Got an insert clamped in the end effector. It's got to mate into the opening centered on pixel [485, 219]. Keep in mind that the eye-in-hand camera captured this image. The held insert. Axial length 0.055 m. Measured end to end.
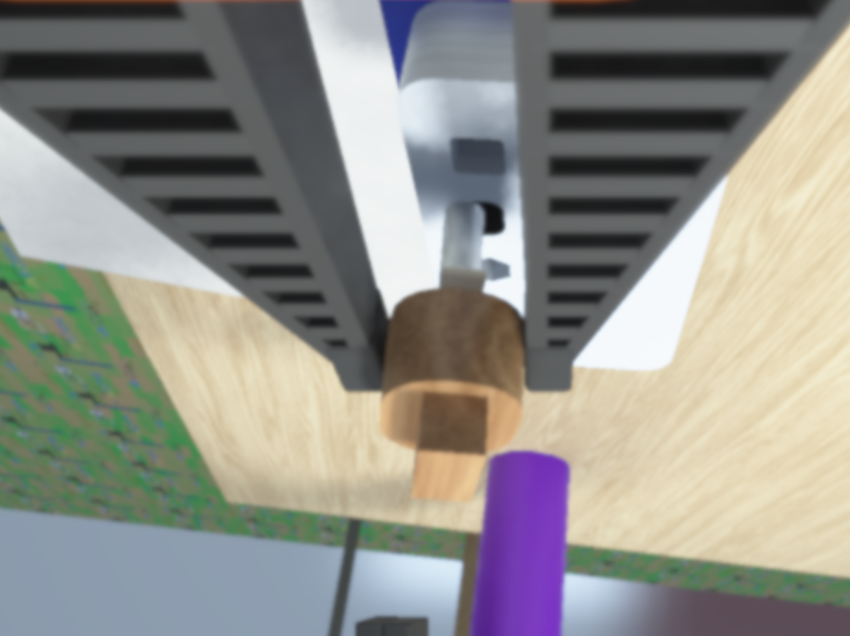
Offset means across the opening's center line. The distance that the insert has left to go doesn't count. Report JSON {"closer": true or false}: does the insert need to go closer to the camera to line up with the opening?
{"closer": false}

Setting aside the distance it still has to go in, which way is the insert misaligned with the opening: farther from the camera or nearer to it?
Nearer

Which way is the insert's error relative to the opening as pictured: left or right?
Left

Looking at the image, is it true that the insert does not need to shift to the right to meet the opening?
No

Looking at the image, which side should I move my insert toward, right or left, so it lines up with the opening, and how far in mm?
Right, 4 mm

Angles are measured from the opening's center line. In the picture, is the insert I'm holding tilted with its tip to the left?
Yes

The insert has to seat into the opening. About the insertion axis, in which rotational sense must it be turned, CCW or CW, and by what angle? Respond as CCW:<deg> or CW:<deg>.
CCW:11

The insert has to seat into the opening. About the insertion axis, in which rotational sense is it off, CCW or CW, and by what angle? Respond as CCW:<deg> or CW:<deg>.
CW:11

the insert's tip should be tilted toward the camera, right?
yes

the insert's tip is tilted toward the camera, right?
no

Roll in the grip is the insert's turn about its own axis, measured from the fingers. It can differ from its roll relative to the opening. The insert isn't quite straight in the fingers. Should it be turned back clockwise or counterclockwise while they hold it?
It should be turned back counterclockwise, 11 degrees.

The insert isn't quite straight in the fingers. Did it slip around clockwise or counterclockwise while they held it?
It slipped around clockwise, 11 degrees.

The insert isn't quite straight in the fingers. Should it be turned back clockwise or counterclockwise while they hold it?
It should be turned back counterclockwise, 11 degrees.
